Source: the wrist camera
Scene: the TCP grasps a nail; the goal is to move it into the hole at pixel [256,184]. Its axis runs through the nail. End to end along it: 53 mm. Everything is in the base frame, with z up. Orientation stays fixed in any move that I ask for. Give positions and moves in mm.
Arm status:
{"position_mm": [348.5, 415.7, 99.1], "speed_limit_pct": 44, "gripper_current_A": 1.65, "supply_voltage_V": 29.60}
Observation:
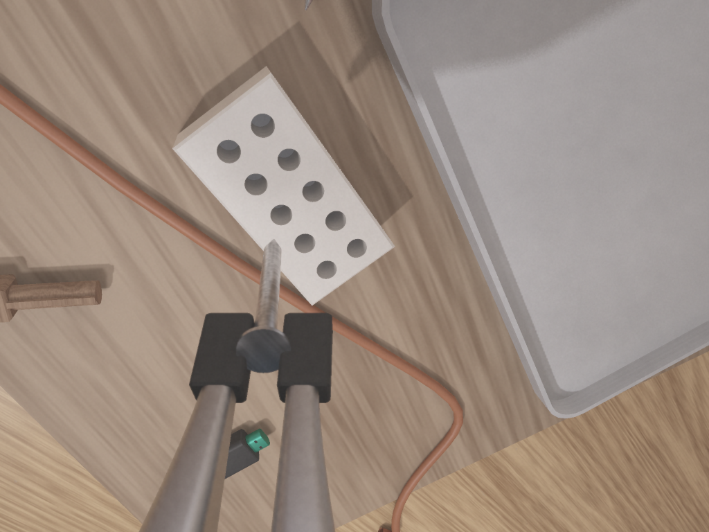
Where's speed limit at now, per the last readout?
44%
